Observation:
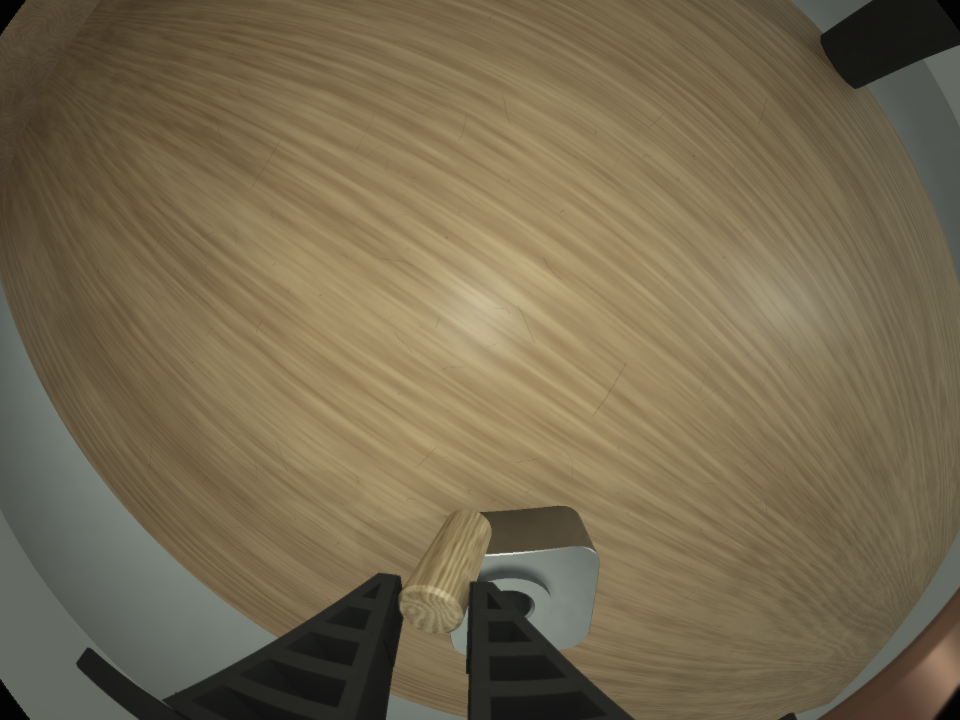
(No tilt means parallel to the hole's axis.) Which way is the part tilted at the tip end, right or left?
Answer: Right

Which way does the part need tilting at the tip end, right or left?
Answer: Left

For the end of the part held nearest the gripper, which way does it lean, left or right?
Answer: left

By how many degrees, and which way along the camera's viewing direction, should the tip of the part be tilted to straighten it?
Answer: 7° toward the camera

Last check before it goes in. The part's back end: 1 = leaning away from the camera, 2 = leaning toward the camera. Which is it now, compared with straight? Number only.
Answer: 2

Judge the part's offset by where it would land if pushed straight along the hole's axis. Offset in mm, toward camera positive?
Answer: 42 mm

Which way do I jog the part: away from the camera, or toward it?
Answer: away

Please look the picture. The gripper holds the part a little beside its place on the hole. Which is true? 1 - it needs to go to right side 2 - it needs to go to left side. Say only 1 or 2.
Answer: 1

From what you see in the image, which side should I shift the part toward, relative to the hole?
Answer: The right

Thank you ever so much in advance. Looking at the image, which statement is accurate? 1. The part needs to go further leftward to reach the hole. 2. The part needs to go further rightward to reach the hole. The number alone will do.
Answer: 2
